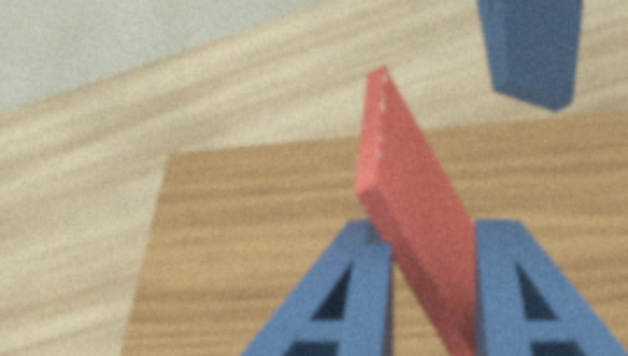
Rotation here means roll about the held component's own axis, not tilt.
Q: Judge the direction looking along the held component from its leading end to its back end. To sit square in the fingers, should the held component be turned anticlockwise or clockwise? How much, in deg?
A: anticlockwise, 27°
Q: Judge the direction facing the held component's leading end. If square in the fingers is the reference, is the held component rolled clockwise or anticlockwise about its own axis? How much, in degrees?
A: clockwise, 27°
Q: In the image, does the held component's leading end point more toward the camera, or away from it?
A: away
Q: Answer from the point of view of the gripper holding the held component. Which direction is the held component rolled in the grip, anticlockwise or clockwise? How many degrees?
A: anticlockwise, 27°
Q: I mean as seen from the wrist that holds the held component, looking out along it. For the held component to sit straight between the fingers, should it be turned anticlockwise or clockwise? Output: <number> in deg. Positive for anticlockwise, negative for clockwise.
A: -27
